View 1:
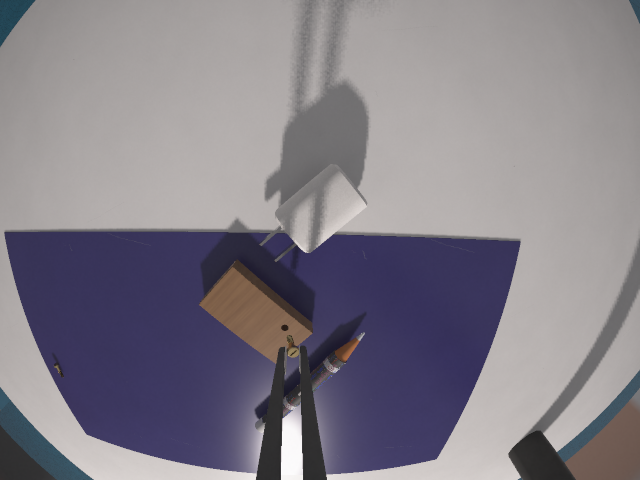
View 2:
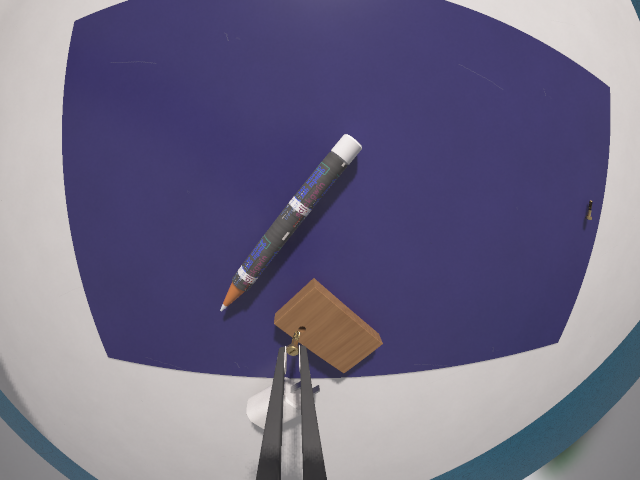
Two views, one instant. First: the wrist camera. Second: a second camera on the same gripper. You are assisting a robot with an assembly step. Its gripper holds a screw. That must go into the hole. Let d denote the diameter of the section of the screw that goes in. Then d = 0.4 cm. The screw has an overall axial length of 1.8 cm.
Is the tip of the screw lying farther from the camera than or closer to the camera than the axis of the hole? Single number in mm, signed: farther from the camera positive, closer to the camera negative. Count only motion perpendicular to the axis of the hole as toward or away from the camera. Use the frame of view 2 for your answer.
-2.4

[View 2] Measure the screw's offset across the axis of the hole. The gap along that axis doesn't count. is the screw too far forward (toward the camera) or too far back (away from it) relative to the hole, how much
too far forward, 2.4 mm

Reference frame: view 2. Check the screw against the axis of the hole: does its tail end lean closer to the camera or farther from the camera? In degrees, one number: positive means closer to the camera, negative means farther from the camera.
-2

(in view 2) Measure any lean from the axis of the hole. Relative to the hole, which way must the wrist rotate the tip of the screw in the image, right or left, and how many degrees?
Left, 10 degrees

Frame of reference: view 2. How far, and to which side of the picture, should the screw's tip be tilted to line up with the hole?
10° to the left
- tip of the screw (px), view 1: (289, 337)
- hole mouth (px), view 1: (284, 327)
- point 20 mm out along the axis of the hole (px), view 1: (283, 345)
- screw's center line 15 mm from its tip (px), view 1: (292, 350)
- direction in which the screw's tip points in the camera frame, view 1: [-0.23, -0.24, 0.94]
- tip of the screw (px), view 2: (297, 333)
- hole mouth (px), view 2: (302, 329)
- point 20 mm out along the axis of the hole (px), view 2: (302, 348)
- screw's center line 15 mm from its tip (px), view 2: (293, 348)
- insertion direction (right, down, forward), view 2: [-0.07, -0.33, 0.94]
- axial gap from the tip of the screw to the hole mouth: 7.4 mm
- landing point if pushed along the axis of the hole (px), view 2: (297, 326)
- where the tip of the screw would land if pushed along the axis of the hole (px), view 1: (289, 330)
